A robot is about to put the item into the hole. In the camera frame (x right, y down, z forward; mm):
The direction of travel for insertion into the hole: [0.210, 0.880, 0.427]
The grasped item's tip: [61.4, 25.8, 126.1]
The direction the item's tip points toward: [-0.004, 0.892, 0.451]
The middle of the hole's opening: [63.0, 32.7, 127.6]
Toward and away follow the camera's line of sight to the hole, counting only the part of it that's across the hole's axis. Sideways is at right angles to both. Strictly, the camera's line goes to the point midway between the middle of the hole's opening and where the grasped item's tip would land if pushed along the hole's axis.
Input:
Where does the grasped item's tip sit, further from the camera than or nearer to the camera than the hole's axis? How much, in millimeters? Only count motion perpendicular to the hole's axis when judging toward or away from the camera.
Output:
further, 1.5 mm
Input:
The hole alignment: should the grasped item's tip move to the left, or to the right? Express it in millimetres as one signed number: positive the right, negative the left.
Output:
0.8
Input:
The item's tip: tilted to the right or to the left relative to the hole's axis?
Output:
left
